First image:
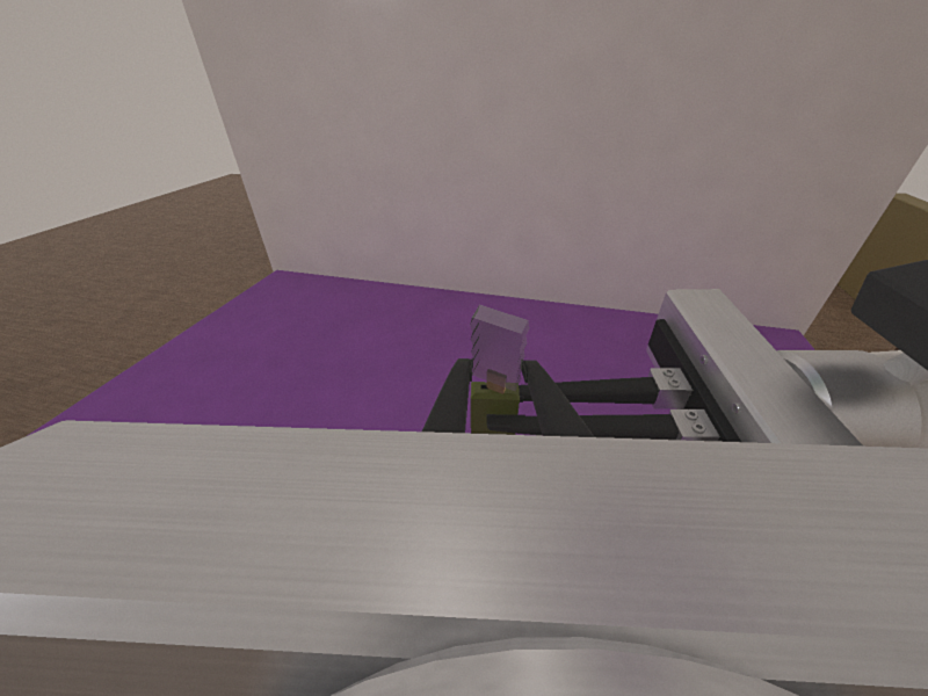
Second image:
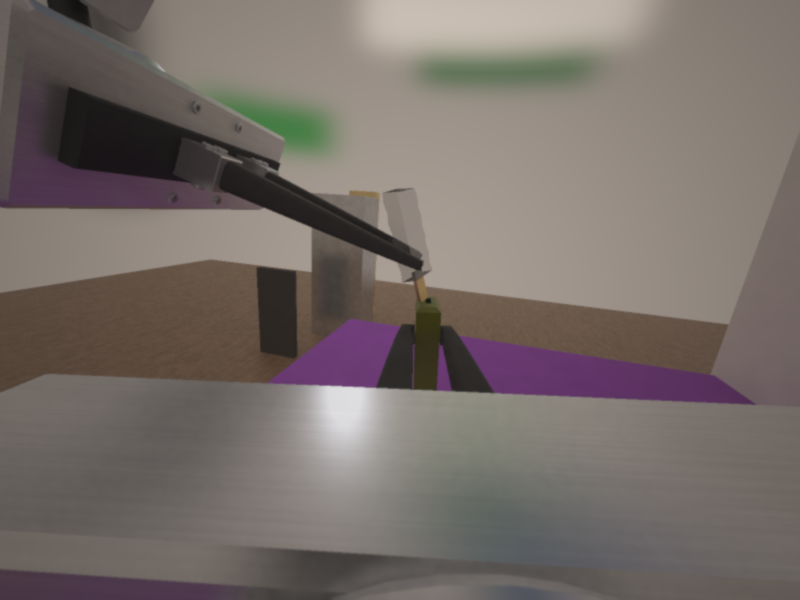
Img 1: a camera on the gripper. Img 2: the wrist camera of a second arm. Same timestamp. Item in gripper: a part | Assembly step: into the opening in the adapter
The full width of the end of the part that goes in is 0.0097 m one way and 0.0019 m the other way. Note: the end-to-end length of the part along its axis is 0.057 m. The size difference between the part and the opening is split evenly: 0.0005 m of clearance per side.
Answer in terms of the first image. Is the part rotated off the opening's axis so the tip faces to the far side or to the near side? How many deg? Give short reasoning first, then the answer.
If it were straight, the part would be seen about 44° from end-on
It's seen about 30° from end-on
Its back end leans 44 - 30 = 14° to the near side, so its tip points to the far side
So: Far side, 14°
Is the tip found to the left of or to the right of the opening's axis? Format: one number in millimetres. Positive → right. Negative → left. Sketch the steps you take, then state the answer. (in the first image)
Tip at [495, 390], opening at [491, 387]
Gap along the axis ≈ 0.7 mm
Pushed straight in, it lands at [495, 391]
Its miss has a component of 4.5 px right
Scale that way ≈ 1.93 px/mm
Offset = 4.5 / 1.93 = 2.3 mm
So: 2.3
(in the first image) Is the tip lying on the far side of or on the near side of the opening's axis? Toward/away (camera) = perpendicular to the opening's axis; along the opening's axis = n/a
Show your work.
The first image: tip at [495, 390], opening at [491, 387]
The second image: tip at [423, 300], opening at [428, 300]
Let g be the gap along the axis, d the offset away from the first image's camera, and s the offset to the right in the first image
s ≈ 2.4 mm
In the first image it looks -1.4 mm out along the axis: 0.7 g + 0.71 d - 0.01 s = -1.4
In the second image it looks -2.6 mm across the axis (right is positive): 1.0 d = -2.6
Solving: g = 0.7 mm, d = -2.6 mm
So: Near side
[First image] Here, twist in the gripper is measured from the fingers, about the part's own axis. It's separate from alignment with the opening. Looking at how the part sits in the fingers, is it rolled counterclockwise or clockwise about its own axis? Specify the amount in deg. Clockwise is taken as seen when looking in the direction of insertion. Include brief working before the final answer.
Across its tip, its midline runs from [488, 387] to [502, 392]
Square in the fingers, that would run from [488, 389] to [503, 390]
So it's rolled about 23° clockwise
So: Clockwise, 23°
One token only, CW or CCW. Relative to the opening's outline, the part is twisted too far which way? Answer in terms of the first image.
CW
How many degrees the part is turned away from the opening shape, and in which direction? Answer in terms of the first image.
23° clockwise
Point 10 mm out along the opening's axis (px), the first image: [491, 373]
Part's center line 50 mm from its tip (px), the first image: [499, 329]
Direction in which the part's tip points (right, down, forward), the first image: [0.04, 0.59, 0.81]
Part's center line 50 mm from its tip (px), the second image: [402, 204]
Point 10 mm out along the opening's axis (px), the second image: [429, 282]
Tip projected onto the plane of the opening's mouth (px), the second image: [423, 301]
